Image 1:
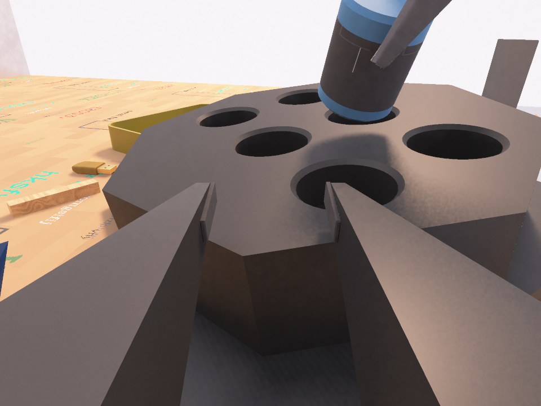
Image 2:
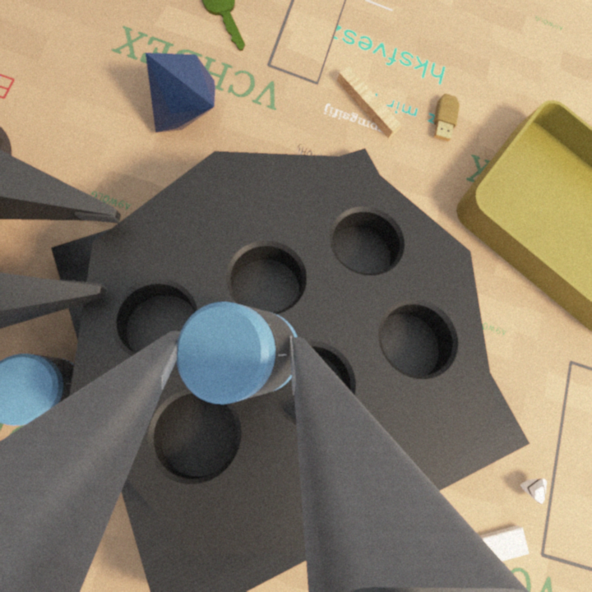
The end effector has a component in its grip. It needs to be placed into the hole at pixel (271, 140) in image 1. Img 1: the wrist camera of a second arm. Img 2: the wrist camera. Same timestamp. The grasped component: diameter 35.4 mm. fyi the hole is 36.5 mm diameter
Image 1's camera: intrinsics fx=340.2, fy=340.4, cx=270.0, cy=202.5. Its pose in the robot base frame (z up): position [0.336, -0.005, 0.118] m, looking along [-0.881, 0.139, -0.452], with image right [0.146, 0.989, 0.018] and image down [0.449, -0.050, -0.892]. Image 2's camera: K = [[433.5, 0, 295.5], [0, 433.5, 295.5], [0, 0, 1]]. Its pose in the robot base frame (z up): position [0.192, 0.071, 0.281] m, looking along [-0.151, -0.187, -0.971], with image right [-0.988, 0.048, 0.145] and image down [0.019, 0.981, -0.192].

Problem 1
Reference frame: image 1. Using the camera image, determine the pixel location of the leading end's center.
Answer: (353, 100)
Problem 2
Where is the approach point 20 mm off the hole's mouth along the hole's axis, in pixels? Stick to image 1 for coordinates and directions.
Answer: (266, 99)
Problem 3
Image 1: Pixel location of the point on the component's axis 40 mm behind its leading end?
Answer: (385, 11)
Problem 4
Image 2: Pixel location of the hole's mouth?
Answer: (266, 277)
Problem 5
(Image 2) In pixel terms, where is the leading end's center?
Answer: (262, 351)
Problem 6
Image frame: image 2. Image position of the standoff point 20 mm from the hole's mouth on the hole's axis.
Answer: (267, 261)
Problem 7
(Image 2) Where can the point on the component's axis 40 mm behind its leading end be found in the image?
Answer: (223, 352)
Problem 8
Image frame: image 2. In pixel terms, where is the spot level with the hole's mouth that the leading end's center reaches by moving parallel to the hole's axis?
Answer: (262, 357)
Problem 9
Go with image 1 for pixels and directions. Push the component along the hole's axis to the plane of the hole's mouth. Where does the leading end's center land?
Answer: (353, 129)
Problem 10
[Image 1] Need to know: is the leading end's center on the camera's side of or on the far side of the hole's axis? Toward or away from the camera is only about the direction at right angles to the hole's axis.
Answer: far side
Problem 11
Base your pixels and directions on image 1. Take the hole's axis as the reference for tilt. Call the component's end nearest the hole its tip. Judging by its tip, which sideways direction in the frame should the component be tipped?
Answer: Right
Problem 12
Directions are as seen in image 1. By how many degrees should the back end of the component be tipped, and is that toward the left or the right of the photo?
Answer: 15°, toward the left.
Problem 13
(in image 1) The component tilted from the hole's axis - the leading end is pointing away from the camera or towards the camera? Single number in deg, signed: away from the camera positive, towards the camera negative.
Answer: 19
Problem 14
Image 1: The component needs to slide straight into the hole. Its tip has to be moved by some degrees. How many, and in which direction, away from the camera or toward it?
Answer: 19 degrees, toward the camera.
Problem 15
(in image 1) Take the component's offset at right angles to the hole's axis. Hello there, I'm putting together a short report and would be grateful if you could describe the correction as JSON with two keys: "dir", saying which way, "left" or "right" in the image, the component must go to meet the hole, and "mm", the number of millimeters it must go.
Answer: {"dir": "left", "mm": 40.6}
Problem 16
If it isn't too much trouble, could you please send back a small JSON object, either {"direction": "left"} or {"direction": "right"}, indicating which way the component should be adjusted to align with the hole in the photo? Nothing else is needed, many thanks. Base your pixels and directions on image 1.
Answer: {"direction": "left"}
